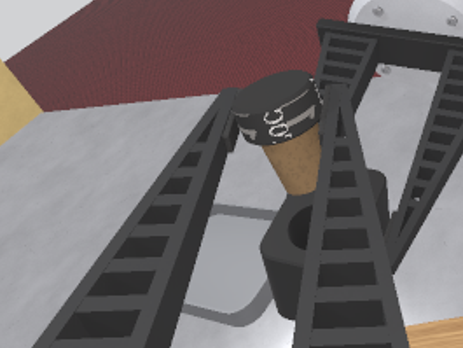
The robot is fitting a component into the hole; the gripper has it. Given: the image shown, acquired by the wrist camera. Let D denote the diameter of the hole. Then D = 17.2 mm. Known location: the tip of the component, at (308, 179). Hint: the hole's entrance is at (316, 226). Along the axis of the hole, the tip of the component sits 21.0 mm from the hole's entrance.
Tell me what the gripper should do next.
Tilt the component's tail end 10 degrees to the right and 16 degrees toward the viewer, pivoting on its tip. Then slide it straight in.
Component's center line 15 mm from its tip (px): (290, 135)
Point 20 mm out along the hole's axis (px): (307, 181)
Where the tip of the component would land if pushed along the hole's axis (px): (317, 226)
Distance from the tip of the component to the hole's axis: 0 mm
